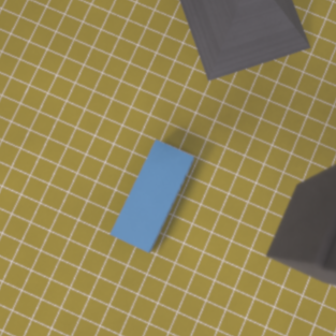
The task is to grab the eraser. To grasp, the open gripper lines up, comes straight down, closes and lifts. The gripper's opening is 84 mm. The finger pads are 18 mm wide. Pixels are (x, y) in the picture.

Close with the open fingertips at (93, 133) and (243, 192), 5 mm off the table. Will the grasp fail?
No.
